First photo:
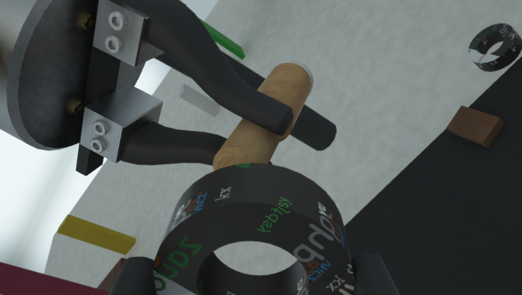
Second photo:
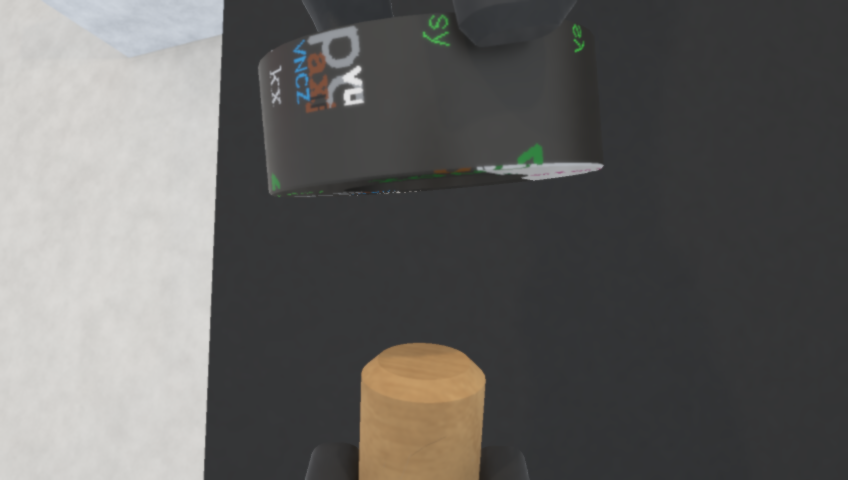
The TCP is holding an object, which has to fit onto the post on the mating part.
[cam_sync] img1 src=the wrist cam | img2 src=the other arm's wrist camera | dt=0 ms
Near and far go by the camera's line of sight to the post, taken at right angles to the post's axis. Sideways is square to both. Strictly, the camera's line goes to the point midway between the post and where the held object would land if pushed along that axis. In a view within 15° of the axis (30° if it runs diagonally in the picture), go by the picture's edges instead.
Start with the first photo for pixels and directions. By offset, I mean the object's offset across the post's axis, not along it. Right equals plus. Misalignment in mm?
14.4 mm
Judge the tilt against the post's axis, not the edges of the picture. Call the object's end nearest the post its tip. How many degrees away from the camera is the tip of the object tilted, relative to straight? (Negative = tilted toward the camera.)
7.9°
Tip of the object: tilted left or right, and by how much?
Left by 10.8°
